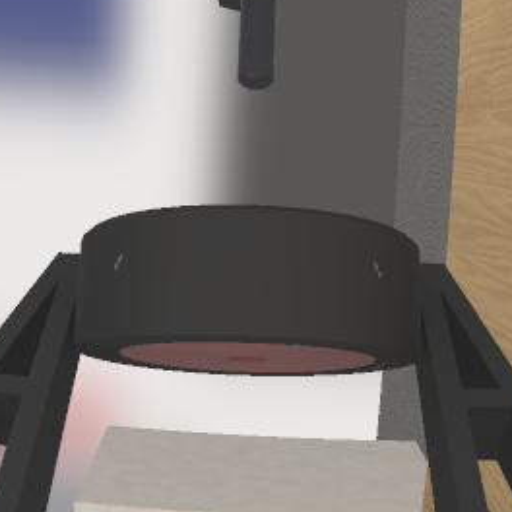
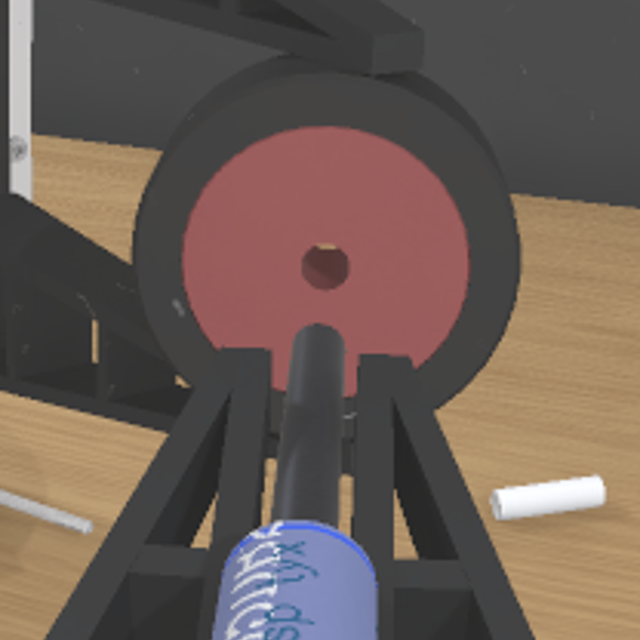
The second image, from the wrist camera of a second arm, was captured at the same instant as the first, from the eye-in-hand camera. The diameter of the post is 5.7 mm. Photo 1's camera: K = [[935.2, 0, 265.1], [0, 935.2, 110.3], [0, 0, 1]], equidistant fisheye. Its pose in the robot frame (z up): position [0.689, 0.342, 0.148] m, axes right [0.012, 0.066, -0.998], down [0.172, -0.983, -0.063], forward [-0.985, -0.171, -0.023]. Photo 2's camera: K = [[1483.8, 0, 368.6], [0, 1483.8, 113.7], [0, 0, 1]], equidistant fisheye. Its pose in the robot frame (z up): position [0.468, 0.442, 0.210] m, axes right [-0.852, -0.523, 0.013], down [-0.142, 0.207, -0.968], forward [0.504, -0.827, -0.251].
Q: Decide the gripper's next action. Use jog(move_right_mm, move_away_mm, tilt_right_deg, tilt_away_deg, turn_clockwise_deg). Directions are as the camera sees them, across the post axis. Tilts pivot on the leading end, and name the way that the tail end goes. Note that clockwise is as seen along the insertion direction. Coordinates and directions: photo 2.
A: jog(0.0, 0.0, 0, 0, 0)
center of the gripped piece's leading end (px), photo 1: (250, 249)
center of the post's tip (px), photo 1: (255, 84)
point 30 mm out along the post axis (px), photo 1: (249, 278)
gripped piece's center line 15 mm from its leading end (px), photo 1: (247, 353)
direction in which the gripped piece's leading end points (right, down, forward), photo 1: [0.03, -0.93, 0.37]
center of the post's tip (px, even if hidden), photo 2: (318, 346)
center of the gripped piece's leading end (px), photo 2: (325, 267)
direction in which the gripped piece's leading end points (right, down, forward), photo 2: [0.00, 0.23, -0.97]
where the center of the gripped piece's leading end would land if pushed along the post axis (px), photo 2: (318, 346)
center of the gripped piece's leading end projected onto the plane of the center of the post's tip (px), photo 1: (255, 84)
